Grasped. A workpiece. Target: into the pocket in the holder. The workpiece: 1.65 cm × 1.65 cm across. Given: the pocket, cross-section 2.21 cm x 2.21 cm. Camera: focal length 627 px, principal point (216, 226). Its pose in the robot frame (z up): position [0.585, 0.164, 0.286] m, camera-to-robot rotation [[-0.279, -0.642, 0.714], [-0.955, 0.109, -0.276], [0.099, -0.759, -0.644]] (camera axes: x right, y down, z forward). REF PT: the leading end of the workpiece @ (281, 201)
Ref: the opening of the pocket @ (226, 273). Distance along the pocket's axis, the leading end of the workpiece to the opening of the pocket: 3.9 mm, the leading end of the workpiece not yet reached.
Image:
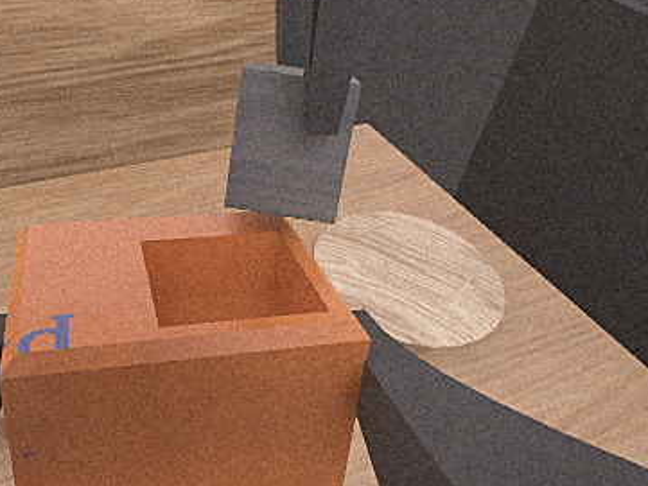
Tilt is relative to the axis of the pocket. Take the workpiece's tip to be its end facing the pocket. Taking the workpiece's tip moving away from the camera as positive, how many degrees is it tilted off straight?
-9.0°

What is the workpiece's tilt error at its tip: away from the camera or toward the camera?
The tip is off by 9.0° toward the camera.

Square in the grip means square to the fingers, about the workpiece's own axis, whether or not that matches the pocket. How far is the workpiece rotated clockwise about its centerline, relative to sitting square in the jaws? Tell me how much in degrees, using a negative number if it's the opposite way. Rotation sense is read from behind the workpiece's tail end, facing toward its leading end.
+13.4

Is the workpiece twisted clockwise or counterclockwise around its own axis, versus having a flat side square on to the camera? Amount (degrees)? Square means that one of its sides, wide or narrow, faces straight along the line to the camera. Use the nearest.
0.1° counterclockwise

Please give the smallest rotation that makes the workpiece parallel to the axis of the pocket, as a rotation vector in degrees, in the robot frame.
[-7, -7, 2]

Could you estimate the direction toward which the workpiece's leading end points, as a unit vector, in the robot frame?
[-0.34, 0.13, -0.93]

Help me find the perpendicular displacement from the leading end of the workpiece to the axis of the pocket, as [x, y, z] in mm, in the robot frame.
[-12.5, 13.1, 3.1]

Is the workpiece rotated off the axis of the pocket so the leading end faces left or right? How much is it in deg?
3.9° left

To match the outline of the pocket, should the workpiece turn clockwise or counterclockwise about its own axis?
Counterclockwise

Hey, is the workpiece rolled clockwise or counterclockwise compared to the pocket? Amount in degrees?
20.9° clockwise

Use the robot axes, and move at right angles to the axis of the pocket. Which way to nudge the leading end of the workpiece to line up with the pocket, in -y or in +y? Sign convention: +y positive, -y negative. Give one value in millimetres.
+13.1

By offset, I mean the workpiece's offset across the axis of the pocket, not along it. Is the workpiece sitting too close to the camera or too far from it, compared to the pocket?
Too far

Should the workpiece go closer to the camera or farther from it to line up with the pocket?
Closer

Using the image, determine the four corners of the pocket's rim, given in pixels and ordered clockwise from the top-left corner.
(139, 241), (278, 231), (329, 311), (158, 327)

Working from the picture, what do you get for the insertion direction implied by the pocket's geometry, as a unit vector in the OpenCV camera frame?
[-0.04, 0.89, 0.46]

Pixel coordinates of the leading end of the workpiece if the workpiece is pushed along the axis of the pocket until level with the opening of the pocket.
(278, 223)

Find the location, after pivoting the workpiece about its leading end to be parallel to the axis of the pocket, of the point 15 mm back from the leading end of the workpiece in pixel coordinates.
(289, 110)
